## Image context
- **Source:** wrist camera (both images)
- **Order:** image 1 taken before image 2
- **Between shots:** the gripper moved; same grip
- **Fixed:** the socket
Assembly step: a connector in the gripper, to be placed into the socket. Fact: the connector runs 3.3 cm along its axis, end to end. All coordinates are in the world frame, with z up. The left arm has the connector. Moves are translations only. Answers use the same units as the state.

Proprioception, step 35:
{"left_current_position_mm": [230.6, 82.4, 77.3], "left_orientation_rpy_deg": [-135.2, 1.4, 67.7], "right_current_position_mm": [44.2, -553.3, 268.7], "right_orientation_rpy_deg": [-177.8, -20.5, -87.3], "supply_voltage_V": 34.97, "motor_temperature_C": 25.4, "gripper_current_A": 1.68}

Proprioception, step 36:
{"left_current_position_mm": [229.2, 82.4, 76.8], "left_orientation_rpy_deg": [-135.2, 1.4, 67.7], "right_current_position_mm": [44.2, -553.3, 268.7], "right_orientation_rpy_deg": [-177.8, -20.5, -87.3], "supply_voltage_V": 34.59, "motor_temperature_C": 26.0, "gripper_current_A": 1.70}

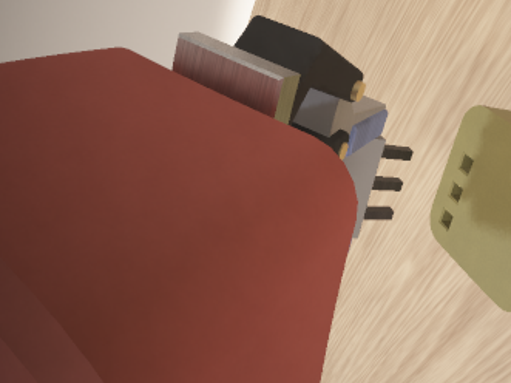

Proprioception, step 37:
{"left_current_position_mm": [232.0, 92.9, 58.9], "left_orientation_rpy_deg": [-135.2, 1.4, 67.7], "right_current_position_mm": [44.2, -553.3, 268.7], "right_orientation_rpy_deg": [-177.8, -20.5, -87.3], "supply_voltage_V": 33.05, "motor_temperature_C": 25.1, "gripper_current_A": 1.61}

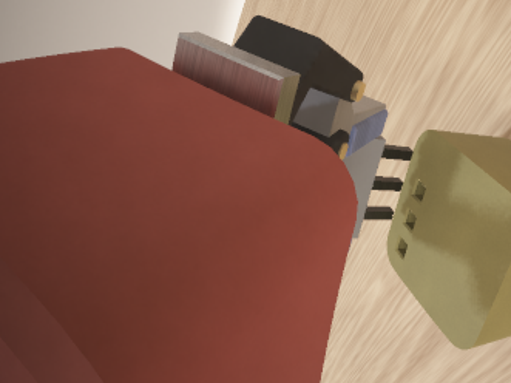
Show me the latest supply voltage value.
33.05 V
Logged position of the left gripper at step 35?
[230.6, 82.4, 77.3]
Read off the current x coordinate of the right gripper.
44.2 mm
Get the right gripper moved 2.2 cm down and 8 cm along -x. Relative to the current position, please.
[-80.0, 0.0, -22.0]
